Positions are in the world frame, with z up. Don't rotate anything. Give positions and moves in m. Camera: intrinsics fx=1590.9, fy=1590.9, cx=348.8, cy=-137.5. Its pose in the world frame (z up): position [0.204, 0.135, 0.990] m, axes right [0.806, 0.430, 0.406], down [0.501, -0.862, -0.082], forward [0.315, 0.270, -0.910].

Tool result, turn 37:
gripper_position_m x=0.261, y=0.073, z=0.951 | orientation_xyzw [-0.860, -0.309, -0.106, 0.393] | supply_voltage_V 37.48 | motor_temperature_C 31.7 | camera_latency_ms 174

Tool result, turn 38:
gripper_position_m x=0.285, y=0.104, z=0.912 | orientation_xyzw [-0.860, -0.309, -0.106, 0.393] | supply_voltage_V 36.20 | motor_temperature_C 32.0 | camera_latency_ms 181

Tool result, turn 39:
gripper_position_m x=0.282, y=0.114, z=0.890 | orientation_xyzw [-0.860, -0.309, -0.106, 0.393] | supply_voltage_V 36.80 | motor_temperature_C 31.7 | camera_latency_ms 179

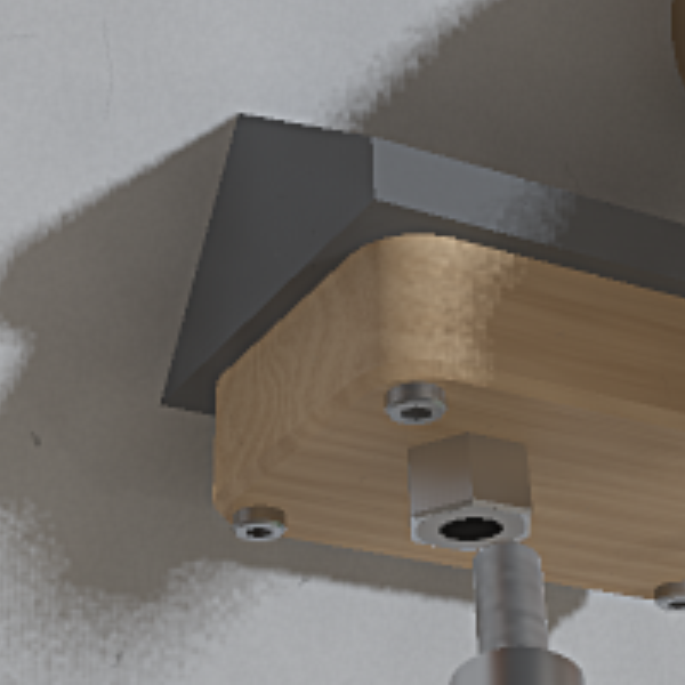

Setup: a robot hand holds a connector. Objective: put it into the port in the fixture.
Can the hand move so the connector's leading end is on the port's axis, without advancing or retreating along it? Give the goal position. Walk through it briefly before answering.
Now at x=0.282, y=0.114, z=0.890
Move by x=0.013, y=-0.010, z=-0.018
x: 0.282 + 0.013 = 0.295
y: 0.114 - 0.010 = 0.104
z: 0.890 - 0.018 = 0.872
=> x=0.295, y=0.104, z=0.872
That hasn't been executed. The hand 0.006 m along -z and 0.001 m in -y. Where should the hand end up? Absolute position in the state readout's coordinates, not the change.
x=0.282, y=0.113, z=0.884
